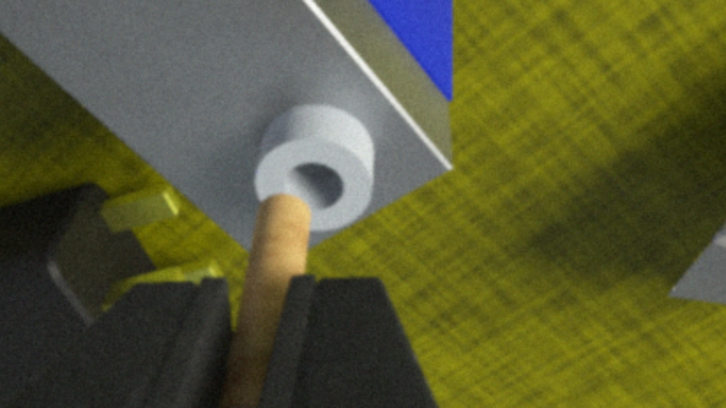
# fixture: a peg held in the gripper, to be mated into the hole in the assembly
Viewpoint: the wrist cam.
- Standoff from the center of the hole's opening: 16 mm
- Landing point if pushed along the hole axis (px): (297, 126)
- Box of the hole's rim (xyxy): [283, 162, 344, 209]
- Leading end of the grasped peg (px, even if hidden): (285, 209)
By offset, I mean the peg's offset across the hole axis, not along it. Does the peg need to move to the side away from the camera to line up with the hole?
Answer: Yes
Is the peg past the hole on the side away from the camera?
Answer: No
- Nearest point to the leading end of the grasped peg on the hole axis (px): (304, 271)
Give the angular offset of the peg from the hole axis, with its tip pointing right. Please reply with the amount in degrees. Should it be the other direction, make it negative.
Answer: 0.3
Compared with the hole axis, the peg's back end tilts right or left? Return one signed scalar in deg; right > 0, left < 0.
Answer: -0.3
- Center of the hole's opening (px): (313, 186)
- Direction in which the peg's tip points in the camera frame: [-0.02, -0.68, 0.74]
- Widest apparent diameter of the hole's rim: 60 px
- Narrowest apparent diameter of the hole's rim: 47 px
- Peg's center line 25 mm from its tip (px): (256, 389)
